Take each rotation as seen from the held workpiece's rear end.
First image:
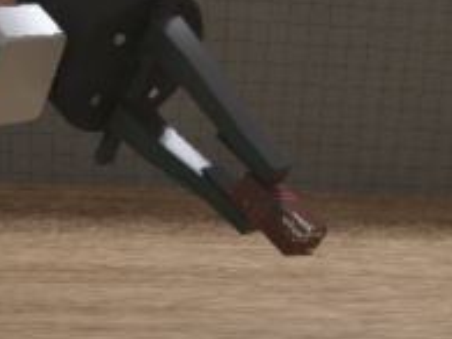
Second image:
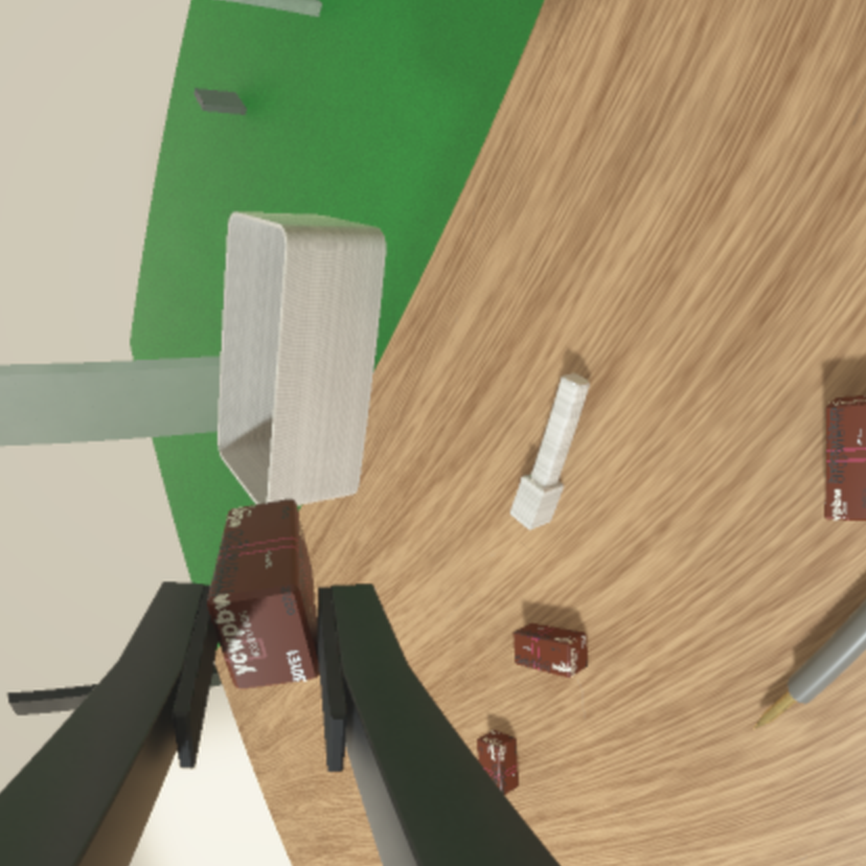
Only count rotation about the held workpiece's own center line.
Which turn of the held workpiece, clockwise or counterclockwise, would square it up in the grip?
Clockwise
